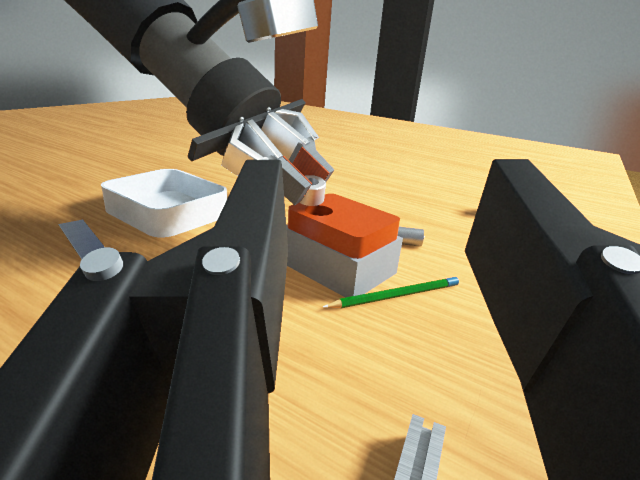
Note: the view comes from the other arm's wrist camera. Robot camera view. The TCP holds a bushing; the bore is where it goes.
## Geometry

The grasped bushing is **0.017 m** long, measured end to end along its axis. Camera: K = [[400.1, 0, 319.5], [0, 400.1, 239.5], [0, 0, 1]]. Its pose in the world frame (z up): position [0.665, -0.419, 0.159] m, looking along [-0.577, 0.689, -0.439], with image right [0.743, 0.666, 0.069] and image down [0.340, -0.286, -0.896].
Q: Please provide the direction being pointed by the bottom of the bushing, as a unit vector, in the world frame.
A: [-0.14, 0.13, -0.98]
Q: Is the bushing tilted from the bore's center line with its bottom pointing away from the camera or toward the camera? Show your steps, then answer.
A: If it were straight, the bushing would be seen about 70° from end-on
It's seen about 59° from end-on
Its tail end leans 70 - 59 = 11° toward the camera, so its bottom points away from the camera
Answer: Away
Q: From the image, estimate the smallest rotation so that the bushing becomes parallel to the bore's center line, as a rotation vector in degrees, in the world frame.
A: [-8, -8, 0]
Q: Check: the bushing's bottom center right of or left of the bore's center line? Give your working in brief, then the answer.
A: Bottom at (310, 198), bore at (318, 210)
Gap along the axis ≈ 7.8 mm
Pushed straight in, it lands at (309, 206)
Its miss has a component of 9.3 px left
Scale that way ≈ 1.15 px/mm
Offset = 9.3 / 1.15 = 8.1 mm
Answer: Left
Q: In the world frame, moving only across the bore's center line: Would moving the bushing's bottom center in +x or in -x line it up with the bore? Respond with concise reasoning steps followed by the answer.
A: Move right ≈ 8.1 mm, along [0.75, 0.66, 0.00]
Move away from the camera ≈ -6.6 mm, along [-0.66, 0.75, 0.00]
x: 8.1 × 0.75 + -6.6 × -0.66 = 10.4 mm
Answer: +x
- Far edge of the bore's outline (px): (319, 205)
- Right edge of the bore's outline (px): (333, 211)
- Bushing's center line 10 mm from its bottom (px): (311, 188)
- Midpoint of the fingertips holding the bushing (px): (315, 187)
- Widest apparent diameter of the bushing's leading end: 28 px
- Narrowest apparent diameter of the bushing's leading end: 14 px
